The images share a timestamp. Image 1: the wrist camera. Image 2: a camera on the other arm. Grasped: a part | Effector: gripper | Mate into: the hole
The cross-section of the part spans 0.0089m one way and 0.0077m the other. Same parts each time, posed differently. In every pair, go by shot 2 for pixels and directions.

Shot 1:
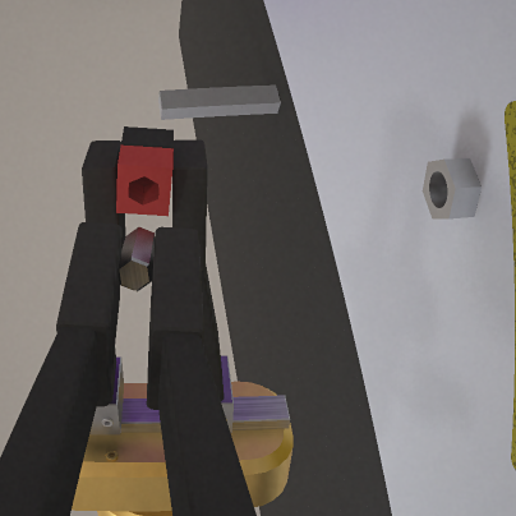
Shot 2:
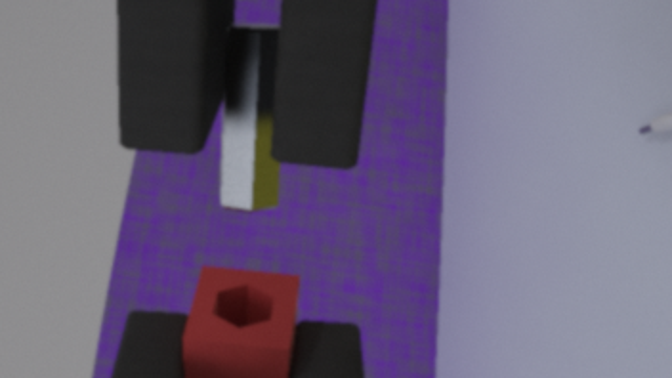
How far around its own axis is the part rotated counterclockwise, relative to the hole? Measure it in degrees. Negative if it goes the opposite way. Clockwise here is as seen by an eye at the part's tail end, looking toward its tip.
12
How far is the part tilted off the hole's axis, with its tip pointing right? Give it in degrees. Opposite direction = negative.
0
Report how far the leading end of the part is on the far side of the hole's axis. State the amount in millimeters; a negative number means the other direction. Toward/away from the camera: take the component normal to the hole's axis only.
-2
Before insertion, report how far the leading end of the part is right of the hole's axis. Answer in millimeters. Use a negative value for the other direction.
0
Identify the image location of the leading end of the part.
x=248, y=205
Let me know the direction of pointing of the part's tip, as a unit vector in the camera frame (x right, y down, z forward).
[-0.08, 0.90, 0.43]

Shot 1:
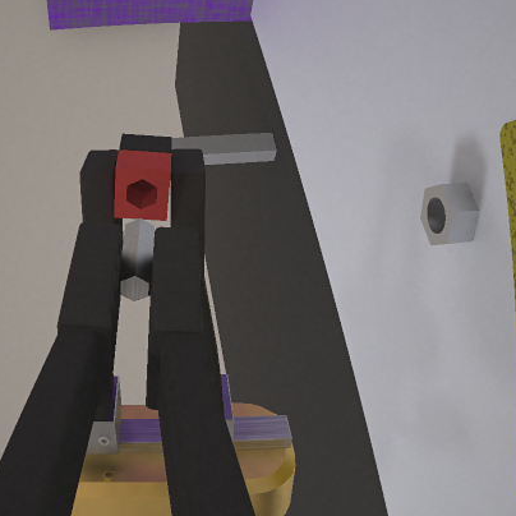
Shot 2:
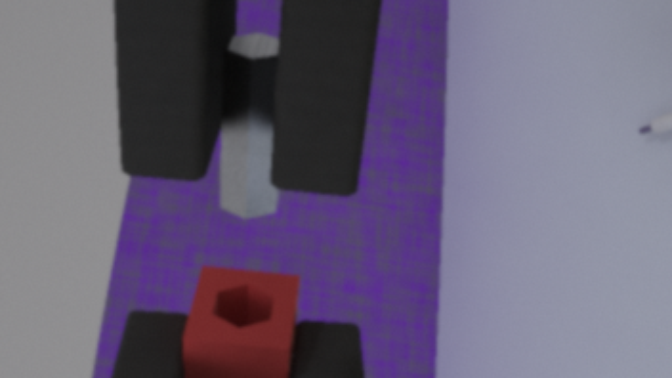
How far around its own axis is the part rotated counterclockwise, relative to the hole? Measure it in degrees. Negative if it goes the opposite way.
0
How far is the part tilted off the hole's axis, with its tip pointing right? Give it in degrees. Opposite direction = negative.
0
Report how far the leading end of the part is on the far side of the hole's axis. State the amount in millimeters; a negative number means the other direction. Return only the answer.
0
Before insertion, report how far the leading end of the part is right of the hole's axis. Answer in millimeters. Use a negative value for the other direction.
0
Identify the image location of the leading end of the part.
x=249, y=203
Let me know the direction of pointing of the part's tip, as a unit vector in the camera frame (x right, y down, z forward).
[-0.10, 0.69, 0.71]

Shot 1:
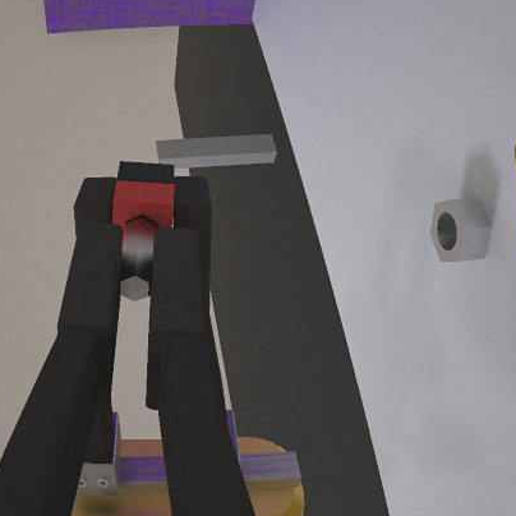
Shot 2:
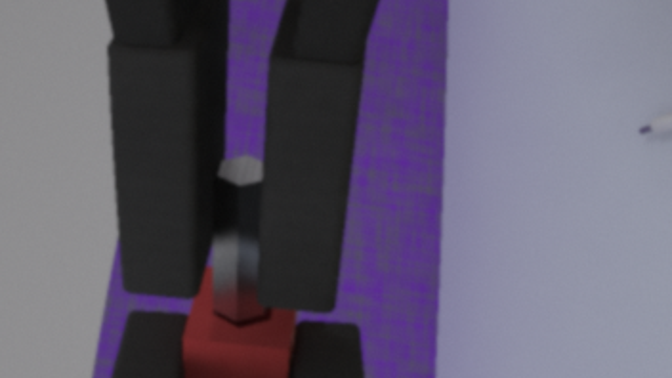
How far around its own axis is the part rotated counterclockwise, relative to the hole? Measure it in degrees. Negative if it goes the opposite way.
0
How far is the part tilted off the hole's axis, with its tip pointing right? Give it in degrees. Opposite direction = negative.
0
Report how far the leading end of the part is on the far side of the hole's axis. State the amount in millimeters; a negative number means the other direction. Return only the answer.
0
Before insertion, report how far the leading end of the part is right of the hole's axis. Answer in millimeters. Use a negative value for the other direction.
-1
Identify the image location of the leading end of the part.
x=240, y=304
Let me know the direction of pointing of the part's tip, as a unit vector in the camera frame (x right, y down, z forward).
[-0.10, 0.69, 0.71]
